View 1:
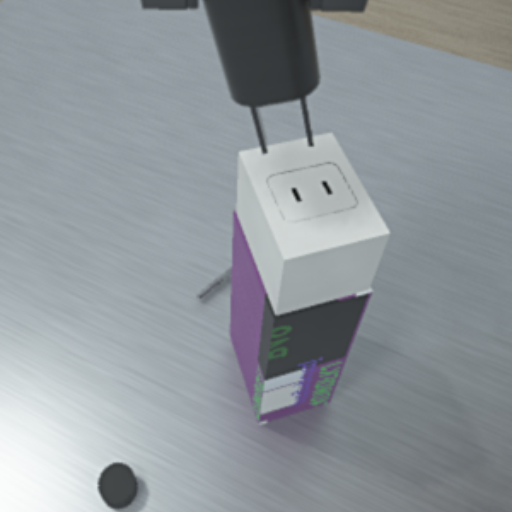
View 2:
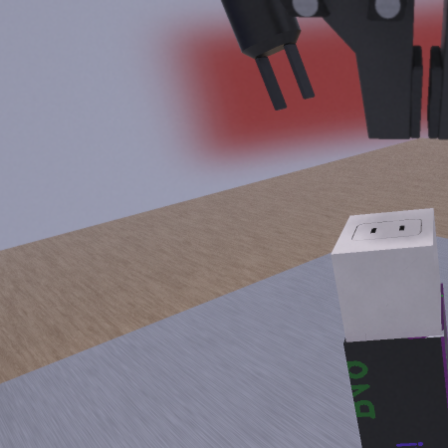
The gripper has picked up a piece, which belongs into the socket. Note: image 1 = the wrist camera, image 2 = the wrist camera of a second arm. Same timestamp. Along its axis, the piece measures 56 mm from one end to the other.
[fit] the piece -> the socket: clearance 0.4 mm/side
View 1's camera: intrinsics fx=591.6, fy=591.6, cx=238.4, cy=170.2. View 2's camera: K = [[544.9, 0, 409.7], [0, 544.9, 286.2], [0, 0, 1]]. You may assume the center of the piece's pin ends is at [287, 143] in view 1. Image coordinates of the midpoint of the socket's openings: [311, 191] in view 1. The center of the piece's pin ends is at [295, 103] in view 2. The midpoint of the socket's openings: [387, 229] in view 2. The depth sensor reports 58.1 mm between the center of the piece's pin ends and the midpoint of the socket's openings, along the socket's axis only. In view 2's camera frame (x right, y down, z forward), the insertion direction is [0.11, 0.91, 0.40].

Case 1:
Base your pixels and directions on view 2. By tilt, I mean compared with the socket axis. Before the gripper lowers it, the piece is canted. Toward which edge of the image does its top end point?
Left
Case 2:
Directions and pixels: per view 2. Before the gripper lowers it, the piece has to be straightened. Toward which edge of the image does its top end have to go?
Right
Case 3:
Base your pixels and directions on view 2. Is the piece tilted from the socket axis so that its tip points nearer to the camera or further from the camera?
Nearer
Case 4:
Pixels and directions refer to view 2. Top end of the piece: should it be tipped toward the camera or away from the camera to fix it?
toward
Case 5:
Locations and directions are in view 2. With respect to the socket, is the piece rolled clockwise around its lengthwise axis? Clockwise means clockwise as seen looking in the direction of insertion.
Yes
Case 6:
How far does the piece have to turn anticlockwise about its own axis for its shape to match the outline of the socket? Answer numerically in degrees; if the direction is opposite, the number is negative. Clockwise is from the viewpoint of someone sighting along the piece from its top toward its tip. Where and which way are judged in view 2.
16.4
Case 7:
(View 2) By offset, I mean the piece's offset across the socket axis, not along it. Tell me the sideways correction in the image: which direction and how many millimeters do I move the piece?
Right, 28.6 mm
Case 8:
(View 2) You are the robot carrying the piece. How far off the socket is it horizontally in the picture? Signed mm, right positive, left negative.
-28.6 mm
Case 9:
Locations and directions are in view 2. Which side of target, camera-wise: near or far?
Near.
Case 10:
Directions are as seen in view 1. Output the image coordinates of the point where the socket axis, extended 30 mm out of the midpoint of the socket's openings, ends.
[321, 136]
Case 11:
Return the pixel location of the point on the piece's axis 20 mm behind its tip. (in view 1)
[275, 88]
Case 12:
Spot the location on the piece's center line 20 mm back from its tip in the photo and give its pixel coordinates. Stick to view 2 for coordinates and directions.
[273, 47]
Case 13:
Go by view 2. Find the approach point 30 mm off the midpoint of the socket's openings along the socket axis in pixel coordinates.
[378, 161]
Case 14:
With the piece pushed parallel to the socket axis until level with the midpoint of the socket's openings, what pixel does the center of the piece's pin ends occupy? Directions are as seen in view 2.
[322, 253]
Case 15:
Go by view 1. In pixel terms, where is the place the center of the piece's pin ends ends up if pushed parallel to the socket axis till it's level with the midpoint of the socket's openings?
[273, 258]
